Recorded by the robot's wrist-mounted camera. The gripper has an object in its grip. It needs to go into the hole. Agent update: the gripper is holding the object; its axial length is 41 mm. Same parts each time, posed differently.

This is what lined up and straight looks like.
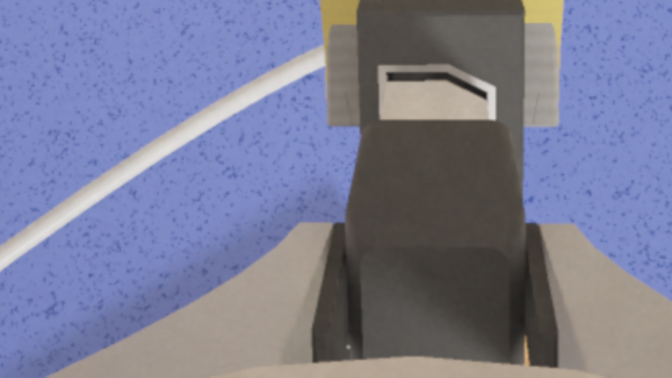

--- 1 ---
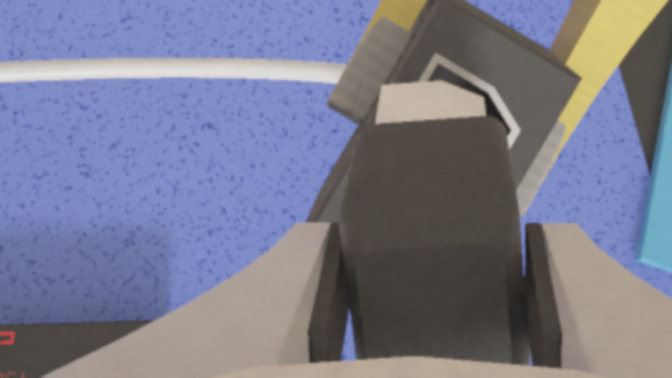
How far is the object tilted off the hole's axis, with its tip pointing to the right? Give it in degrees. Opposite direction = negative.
1.1
